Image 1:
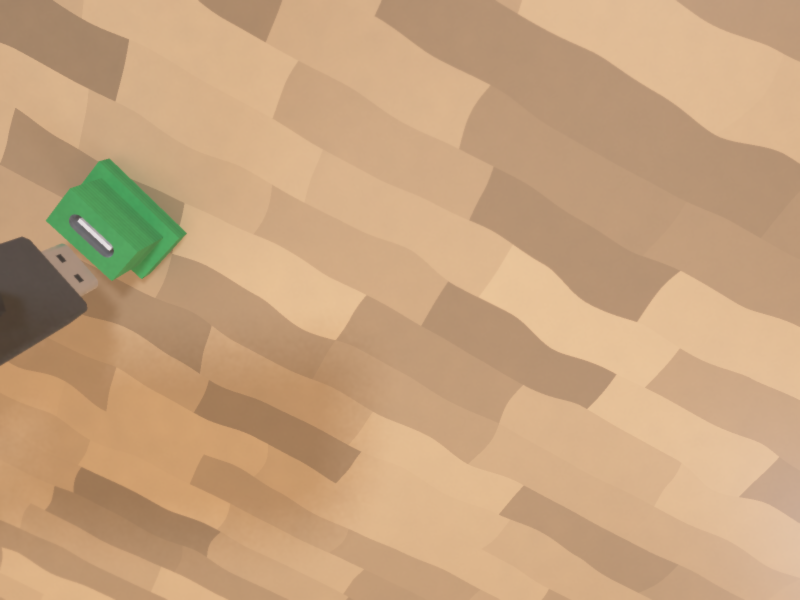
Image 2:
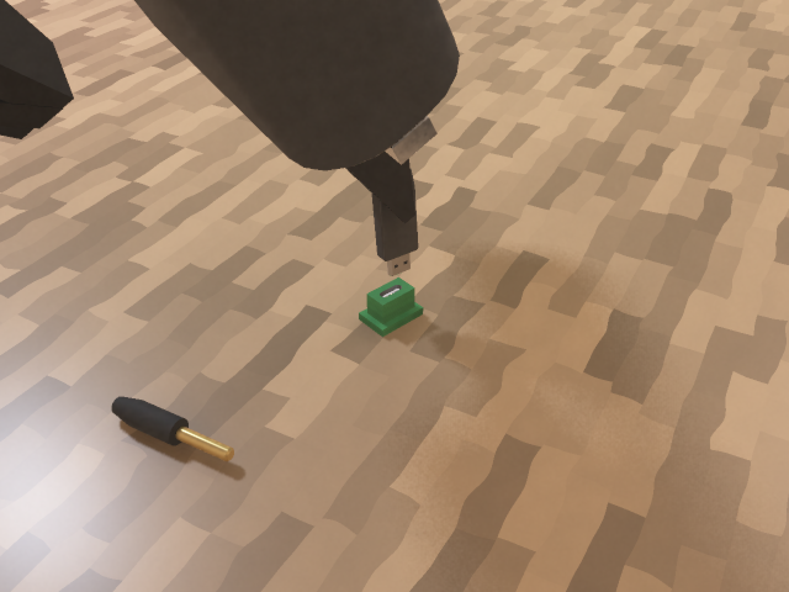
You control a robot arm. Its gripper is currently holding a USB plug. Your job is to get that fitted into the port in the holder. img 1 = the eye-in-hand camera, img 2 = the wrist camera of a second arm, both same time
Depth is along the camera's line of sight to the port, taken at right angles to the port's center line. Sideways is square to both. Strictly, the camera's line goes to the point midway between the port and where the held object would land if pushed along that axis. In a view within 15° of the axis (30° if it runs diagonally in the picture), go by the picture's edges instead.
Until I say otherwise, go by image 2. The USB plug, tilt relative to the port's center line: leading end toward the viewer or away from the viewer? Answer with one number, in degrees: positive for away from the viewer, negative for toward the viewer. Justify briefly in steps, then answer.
If it were straight, the USB plug would be seen about 54° from end-on
It's seen about 59° from end-on
Its back end leans 59 - 54 = 5° away from the viewer, so its leading end points toward the viewer
Answer: -5

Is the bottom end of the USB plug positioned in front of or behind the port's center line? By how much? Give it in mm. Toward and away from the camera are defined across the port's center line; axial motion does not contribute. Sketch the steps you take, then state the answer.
Image 2: leading end at (399, 271), port at (390, 290)
Image 1: leading end at (78, 266), port at (91, 236)
Let g be the gap along the axis, d the offset away from image 2's camera, and s the offset to the right in image 2
s ≈ 2.8 mm
In image 2 it looks 6.2 mm out along the axis: 0.8 g + 0.6 d = 6.2
In image 1 it looks 3.9 mm out along the axis: 0.66 g - 0.7 d + 0.27 s = 3.9
Solving: g = 6.5 mm, d = 1.6 mm
Answer: behind, 1.6 mm

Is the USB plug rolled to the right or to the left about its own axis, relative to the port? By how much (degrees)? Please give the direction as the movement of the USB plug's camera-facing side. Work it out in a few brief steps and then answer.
Across its leading end, its midline runs from (388, 275) to (410, 267)
Matched to the port, that would run from (389, 276) to (408, 266)
So it's rolled about 8° to the left
Answer: left, 8 deg

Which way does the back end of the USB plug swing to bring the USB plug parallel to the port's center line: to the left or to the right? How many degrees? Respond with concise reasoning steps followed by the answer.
Leading end at (399, 271)
20 mm back along its center line: (395, 216)
If it were straight, that would be at (399, 218)
The difference has a component of 3.8 px to the left
At about 3.24 px/mm, that's 3.8 / 3.24 = 1.2 mm
Its back end leans asin(1.2 / 20) = 3° that way, so its leading end points to the right
Answer: right, 3 deg

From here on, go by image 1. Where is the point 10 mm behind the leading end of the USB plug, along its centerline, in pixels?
(33, 287)

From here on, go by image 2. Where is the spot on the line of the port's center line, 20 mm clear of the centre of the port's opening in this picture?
(390, 239)

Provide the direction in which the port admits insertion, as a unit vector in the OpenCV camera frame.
[0.01, 0.80, 0.61]

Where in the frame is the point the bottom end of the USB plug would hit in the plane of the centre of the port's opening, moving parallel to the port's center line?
(399, 287)

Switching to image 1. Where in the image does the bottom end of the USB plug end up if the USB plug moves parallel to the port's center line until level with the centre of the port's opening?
(104, 252)

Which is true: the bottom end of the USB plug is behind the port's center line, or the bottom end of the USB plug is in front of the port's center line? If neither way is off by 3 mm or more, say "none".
none
